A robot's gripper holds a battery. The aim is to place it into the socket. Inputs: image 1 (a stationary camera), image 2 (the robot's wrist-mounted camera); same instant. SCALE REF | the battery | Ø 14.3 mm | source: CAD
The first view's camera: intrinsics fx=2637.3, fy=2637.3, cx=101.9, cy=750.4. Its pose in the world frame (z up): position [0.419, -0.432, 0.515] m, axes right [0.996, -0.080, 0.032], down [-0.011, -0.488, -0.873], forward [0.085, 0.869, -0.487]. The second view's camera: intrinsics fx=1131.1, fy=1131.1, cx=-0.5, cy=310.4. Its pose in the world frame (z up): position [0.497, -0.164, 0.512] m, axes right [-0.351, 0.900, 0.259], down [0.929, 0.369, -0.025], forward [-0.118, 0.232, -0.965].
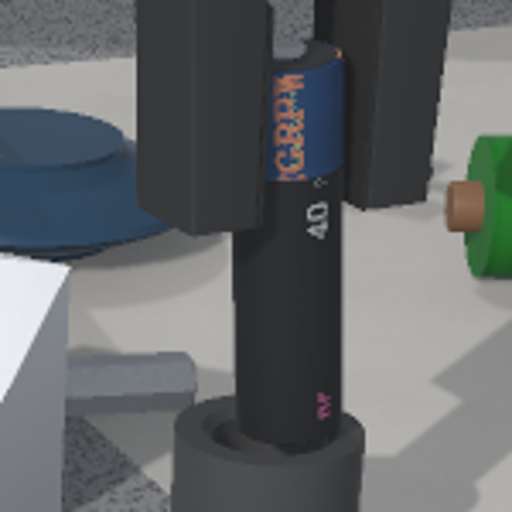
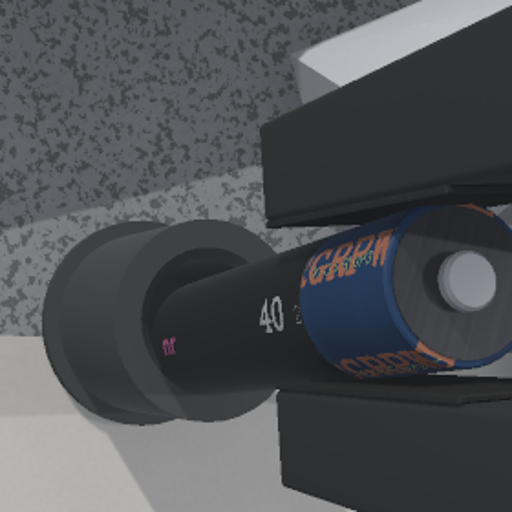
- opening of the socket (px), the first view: [269, 428]
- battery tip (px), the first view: [289, 423]
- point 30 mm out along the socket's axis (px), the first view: [284, 210]
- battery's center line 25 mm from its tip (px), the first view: [287, 246]
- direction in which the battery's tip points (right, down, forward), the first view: [0.05, 0.85, 0.53]
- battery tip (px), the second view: [204, 339]
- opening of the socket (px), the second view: [209, 320]
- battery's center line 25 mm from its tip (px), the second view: [307, 316]
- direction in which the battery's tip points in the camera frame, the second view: [-0.25, 0.12, 0.96]
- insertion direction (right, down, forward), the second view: [-0.26, 0.02, 0.97]
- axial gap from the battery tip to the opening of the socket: 0.7 mm
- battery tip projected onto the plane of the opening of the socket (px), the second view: [202, 339]
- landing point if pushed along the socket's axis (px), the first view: [288, 429]
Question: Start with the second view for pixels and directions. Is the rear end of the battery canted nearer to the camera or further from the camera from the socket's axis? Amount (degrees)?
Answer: 0 degrees
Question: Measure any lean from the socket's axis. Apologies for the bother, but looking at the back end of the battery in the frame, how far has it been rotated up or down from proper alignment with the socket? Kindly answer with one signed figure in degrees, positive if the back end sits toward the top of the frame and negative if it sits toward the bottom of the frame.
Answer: +5°
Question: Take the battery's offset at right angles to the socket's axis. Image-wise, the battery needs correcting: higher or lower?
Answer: Higher
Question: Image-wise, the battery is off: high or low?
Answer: Low
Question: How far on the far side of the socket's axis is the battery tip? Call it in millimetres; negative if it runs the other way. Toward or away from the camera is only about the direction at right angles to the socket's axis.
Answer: -1.0
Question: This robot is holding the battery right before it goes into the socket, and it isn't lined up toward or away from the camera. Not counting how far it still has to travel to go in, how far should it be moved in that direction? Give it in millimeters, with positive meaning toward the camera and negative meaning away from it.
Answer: -1.0 mm
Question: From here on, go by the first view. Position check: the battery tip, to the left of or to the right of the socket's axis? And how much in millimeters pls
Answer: 2.5 mm right
